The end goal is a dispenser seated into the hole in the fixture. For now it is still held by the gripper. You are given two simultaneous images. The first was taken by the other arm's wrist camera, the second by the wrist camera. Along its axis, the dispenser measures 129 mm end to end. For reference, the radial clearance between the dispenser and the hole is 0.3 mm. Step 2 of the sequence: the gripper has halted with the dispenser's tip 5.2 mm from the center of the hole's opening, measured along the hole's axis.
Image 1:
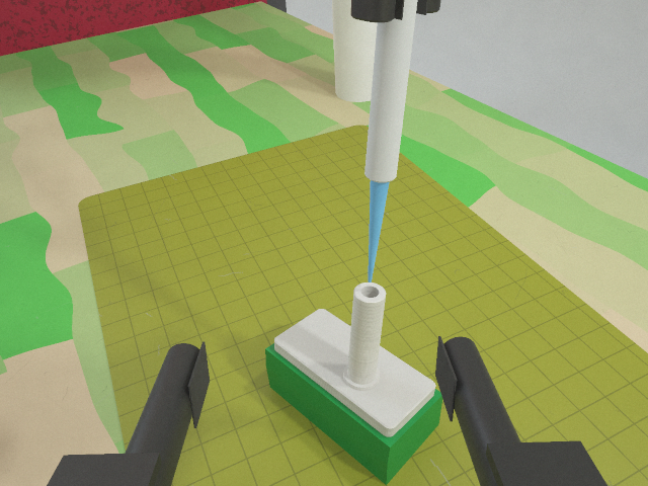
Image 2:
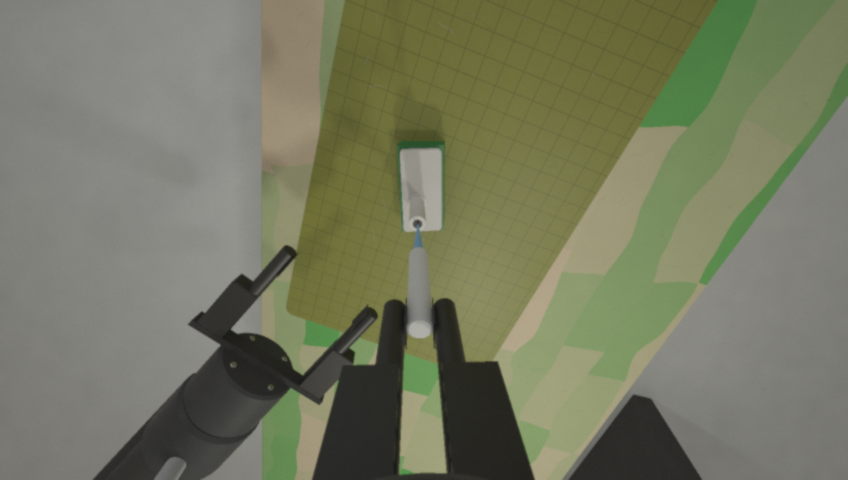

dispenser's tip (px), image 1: [369, 281]
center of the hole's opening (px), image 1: [370, 291]
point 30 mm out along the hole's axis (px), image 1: [375, 237]
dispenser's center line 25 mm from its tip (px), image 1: [374, 235]
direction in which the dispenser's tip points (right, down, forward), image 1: [-0.04, 0.83, 0.56]
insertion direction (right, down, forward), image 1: [-0.04, 0.83, 0.56]
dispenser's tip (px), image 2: [417, 225]
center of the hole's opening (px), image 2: [417, 224]
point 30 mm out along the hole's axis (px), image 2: [417, 238]
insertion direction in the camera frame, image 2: [-0.03, -0.42, 0.91]
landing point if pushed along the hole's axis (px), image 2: [417, 223]
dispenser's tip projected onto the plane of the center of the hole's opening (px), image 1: [368, 290]
